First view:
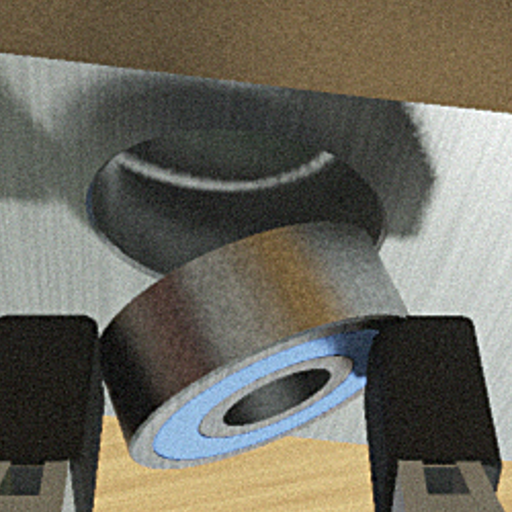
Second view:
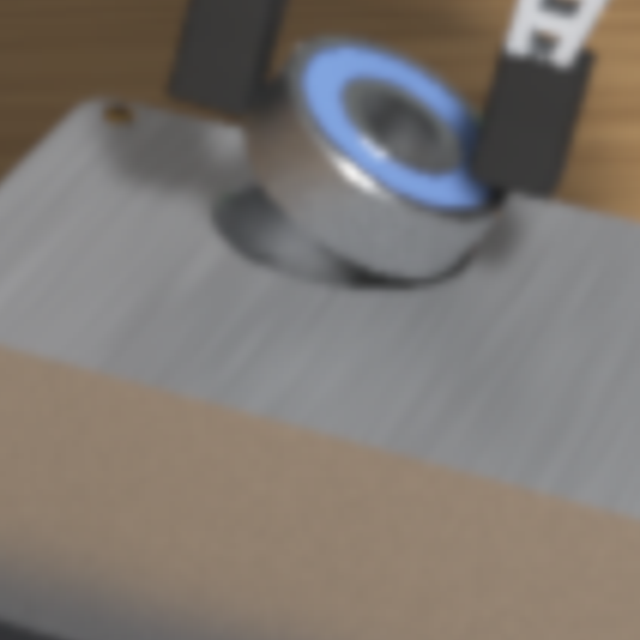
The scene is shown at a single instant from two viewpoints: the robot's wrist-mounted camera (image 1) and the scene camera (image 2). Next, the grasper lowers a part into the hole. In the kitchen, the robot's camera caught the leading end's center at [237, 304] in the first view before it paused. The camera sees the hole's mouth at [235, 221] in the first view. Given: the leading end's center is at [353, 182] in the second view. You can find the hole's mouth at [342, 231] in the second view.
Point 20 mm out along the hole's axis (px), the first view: [217, 407]
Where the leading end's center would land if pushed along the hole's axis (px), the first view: [244, 237]
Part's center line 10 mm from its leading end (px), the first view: [277, 396]
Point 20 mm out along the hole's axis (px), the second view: [364, 79]
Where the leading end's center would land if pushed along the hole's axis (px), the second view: [345, 242]
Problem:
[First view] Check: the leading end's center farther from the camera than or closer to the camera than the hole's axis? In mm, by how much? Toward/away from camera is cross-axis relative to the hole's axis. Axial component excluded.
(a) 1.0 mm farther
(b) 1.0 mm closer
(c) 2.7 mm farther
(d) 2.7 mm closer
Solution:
c
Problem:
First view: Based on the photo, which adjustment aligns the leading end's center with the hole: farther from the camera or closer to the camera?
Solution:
Closer
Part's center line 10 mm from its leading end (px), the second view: [400, 125]
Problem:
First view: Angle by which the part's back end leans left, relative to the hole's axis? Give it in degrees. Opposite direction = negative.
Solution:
-27
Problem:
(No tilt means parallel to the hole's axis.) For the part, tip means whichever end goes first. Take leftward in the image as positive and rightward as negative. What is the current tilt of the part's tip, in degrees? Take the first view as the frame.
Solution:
27°
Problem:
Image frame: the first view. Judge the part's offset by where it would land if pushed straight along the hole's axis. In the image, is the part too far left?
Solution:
No
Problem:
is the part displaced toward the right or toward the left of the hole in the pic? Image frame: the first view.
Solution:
toward the right
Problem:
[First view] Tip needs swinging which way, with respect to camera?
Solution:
Away from the camera.
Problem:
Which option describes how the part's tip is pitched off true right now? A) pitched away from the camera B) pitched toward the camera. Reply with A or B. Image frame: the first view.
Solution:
B
